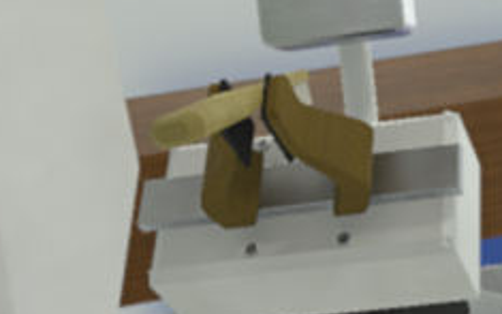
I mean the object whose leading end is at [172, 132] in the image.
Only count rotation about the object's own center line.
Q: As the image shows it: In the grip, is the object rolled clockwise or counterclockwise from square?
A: counterclockwise
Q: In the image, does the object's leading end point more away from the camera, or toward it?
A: toward
